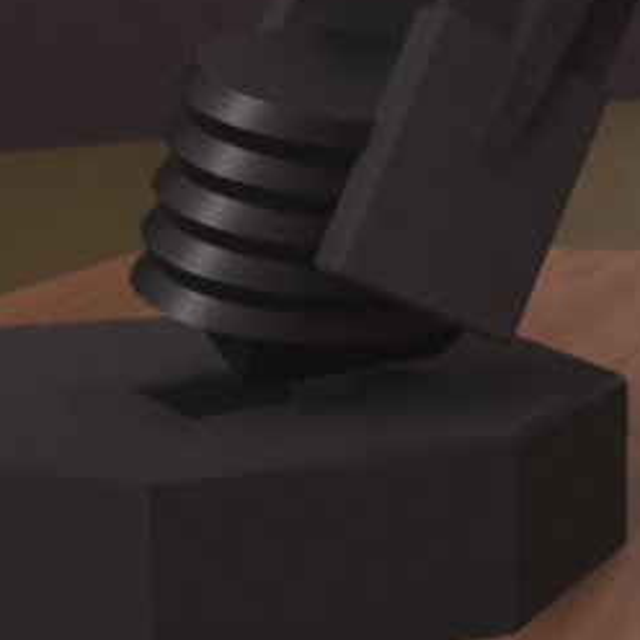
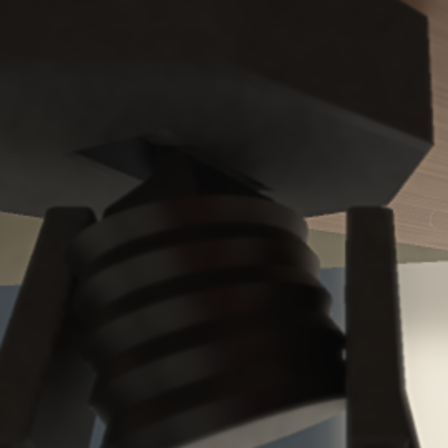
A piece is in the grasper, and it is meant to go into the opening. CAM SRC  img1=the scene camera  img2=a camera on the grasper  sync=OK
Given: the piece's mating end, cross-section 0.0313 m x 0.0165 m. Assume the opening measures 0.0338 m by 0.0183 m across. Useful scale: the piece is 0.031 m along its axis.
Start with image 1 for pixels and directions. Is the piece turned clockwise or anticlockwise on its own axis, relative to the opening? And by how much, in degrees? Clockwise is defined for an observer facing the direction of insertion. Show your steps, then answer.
Across its leading end, its midline runs from [263, 309] to [348, 371]
Matched to the opening, that would run from [263, 309] to [348, 371]
So it's rolled about 0°
Final answer: 0°

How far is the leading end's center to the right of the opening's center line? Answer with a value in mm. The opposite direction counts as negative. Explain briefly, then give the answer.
Leading end at [305, 340], opening at [265, 382]
Gap along the axis ≈ 5.1 mm
Pushed straight in, it lands at [305, 386]
Its miss has a component of 39.7 px to the right
Scale that way ≈ 9.27 px/mm
Offset = 39.7 / 9.27 = 4.3 mm
Final answer: 4.3

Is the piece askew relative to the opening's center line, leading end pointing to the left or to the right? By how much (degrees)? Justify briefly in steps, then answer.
Leading end at [305, 340]
30 mm back along its center line: [372, 86]
If it were straight, that would be at [303, 64]
The difference has a component of 66.7 px to the right
At about 9.55 px/mm, that's 66.7 / 9.55 = 7.0 mm
Its back end leans asin(7.0 / 30) = 13° that way, so its leading end points to the left
Final answer: Left, 13°

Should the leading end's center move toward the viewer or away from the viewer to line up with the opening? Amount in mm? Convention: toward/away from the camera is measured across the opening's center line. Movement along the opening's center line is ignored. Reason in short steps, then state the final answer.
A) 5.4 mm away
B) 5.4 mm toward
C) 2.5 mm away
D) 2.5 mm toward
Image 1: leading end at [305, 340], opening at [265, 382]
Image 2: leading end at [188, 200], opening at [167, 169]
Let g be the gap along the axis, d the offset away from image 1's camera, and s the offset to the right in image 1
s ≈ 4.3 mm
In image 1 it looks 4.6 mm out along the axis: 0.98 g + 0.19 d = 4.6
In image 2 it looks 3.2 mm across the axis (right is positive): -0.99 d + 0.17 s = 3.2
Solving: g = 5.2 mm, d = -2.5 mm
Final answer: C

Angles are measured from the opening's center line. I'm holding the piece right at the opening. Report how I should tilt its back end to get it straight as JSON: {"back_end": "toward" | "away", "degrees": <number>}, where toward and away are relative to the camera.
{"back_end": "away", "degrees": 16}

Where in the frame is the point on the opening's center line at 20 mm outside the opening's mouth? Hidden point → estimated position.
[264, 202]

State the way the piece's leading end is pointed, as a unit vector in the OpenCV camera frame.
[-0.29, 0.90, 0.32]

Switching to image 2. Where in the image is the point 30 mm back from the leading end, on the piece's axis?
[247, 425]

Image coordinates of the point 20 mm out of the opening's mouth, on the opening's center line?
[153, 313]

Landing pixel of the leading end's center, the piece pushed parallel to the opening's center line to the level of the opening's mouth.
[191, 164]
